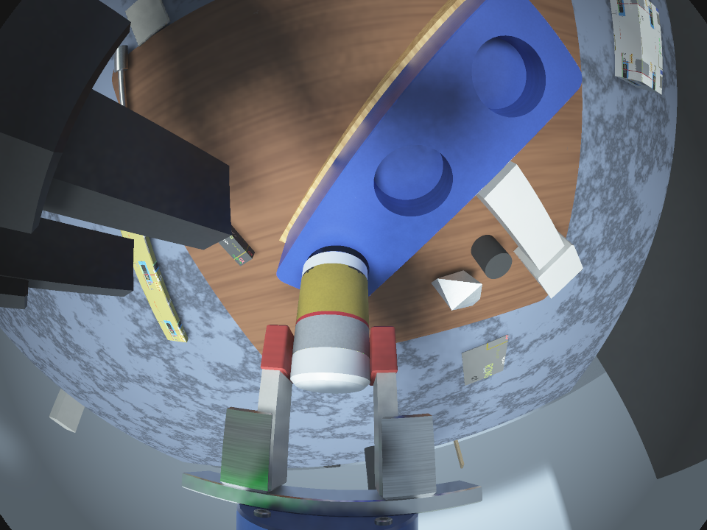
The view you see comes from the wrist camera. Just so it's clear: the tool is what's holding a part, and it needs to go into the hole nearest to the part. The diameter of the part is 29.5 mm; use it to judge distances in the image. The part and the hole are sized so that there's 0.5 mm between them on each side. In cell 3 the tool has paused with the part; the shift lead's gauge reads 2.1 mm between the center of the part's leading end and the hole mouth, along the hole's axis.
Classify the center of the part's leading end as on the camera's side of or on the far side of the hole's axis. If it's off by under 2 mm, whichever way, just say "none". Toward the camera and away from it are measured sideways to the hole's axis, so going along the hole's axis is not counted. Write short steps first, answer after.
Leading end at [335, 268], hole at [337, 270]
Gap along the axis ≈ 2.1 mm
Pushed straight in, it lands at [335, 265]
Its miss has a component of 4.3 px towards the camera
Scale that way ≈ 1.52 px/mm
Offset = 4.3 / 1.52 = 2.8 mm
Answer: Camera's side
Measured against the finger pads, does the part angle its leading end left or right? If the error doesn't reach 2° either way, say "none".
none
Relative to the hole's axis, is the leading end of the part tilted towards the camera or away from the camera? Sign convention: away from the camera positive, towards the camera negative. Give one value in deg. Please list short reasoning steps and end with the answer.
If it were straight, the part would be seen about 44° from end-on
It's seen about 53° from end-on
Its back end leans 53 - 44 = 9° away from the camera, so its leading end points towards the camera
Answer: -9
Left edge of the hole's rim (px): [305, 267]
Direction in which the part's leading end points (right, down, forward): [0.00, -0.81, 0.59]
